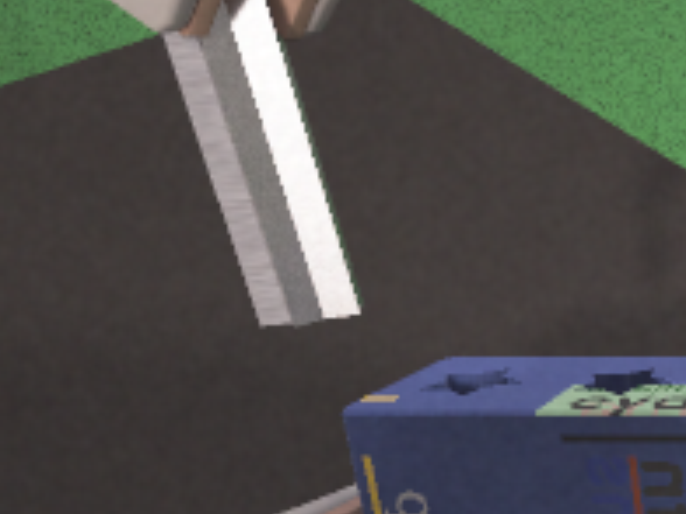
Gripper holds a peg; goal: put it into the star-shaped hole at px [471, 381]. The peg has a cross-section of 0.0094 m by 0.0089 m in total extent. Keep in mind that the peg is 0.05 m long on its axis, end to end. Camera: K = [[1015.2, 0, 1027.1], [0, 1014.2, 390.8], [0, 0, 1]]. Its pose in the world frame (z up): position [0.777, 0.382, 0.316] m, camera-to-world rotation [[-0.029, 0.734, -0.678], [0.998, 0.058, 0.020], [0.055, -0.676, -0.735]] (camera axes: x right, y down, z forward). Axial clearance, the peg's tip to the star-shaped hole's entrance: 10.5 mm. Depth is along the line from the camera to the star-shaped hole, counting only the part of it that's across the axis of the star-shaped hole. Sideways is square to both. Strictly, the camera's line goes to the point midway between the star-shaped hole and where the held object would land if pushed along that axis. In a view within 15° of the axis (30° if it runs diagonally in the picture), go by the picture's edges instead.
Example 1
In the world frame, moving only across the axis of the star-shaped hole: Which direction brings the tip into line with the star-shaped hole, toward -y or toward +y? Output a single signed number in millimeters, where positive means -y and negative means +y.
-8.4
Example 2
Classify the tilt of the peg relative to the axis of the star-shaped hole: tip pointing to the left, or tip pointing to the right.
right
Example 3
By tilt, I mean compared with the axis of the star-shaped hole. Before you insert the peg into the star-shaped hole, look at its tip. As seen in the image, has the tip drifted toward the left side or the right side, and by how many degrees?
The right side, 5 degrees
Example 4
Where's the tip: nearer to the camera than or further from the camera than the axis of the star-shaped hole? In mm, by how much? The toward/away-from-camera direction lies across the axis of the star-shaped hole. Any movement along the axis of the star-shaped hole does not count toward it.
5.0 mm nearer
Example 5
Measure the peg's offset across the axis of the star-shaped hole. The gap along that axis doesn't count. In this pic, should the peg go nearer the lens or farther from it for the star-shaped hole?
Farther
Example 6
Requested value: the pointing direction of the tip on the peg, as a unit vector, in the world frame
[0.49, 0.16, -0.86]
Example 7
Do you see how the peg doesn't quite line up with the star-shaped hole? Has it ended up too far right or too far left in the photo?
It's ended up too far left.
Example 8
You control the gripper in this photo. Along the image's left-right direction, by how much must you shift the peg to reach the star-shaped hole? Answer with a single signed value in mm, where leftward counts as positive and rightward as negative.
-13.2 mm
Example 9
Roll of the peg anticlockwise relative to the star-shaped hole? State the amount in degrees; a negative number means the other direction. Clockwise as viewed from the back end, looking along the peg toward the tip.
-7
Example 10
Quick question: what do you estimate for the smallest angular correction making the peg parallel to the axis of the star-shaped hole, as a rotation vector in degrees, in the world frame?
[-5, 0, -3]
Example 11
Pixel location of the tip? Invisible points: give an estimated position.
(317, 316)
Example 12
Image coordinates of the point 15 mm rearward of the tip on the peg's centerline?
(271, 170)
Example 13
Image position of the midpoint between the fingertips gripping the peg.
(206, 12)
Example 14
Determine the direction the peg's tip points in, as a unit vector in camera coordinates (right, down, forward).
[0.10, 0.95, 0.30]
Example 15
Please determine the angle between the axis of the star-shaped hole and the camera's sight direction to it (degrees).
75
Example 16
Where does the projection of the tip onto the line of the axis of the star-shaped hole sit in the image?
(456, 294)
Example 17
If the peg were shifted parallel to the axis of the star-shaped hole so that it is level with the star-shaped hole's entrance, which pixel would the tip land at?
(338, 412)
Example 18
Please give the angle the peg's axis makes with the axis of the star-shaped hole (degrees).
6
